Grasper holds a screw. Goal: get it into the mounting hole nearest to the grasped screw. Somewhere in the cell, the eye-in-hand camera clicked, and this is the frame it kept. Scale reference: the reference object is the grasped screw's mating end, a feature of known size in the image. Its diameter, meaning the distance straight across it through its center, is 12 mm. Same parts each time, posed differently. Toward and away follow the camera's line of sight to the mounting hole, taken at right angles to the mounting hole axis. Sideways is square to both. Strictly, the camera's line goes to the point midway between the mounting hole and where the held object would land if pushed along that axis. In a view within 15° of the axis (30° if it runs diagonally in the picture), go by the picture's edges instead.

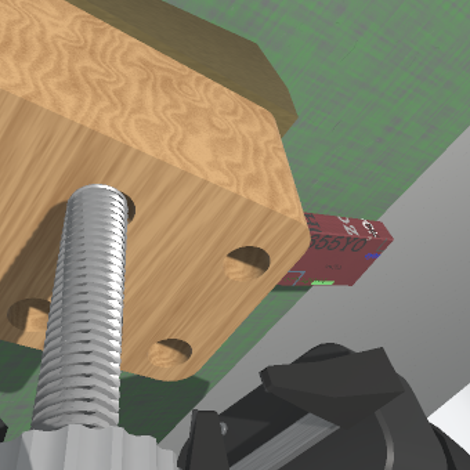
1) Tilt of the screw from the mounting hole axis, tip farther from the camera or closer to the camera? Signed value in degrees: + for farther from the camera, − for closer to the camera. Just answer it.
0
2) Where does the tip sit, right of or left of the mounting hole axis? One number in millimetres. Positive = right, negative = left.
-2.0
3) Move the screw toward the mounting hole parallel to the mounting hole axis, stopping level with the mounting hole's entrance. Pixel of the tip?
x=100, y=183

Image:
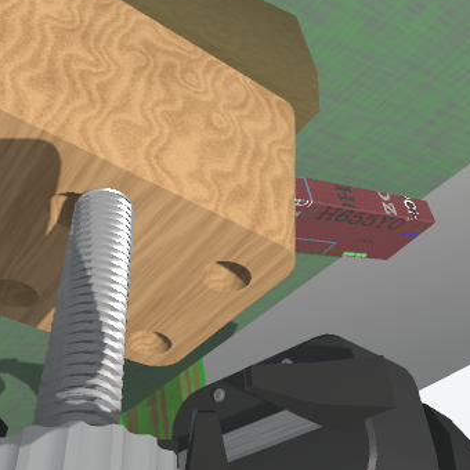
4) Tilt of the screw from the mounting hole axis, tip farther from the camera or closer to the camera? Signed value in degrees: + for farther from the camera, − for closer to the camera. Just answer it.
12
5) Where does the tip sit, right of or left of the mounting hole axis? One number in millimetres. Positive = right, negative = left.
5.1
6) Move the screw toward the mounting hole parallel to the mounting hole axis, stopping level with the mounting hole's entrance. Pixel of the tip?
x=107, y=202

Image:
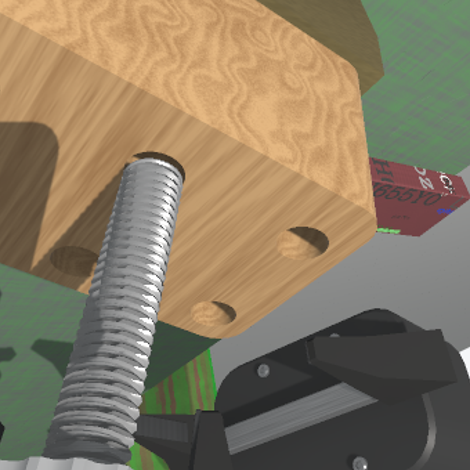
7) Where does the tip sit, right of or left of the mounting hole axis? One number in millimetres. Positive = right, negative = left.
0.0
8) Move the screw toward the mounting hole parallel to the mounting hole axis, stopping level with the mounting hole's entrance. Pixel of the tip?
x=154, y=173
